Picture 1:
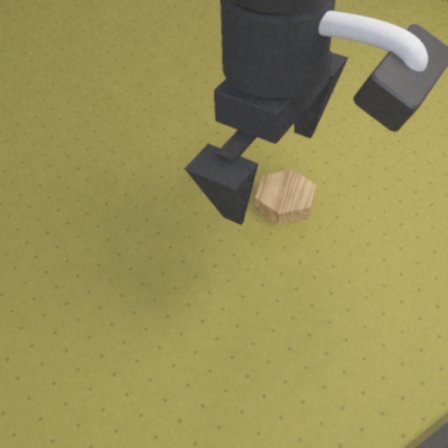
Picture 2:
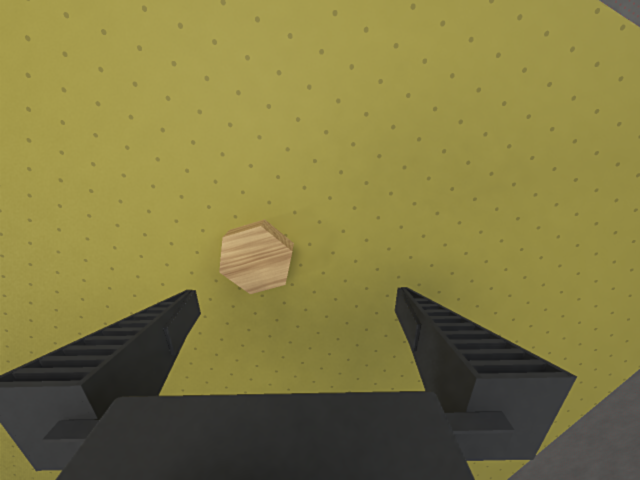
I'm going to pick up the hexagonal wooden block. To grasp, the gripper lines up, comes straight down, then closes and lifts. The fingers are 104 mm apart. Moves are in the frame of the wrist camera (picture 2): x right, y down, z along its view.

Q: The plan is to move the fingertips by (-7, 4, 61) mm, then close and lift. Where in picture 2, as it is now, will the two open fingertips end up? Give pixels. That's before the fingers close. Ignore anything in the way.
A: (226, 287) and (362, 286)

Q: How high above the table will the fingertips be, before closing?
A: 8 mm

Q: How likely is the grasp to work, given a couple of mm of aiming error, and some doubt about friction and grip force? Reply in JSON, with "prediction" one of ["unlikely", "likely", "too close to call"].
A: {"prediction": "unlikely"}
